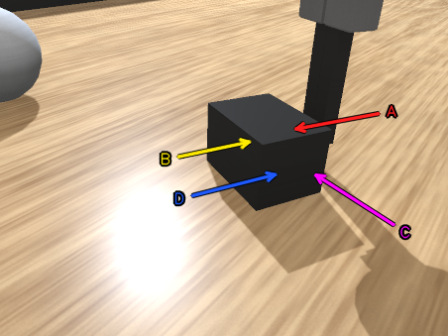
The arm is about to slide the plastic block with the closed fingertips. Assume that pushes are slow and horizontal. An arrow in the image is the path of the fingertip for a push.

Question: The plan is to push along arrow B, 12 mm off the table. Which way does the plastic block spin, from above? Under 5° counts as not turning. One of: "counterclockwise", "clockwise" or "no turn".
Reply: clockwise
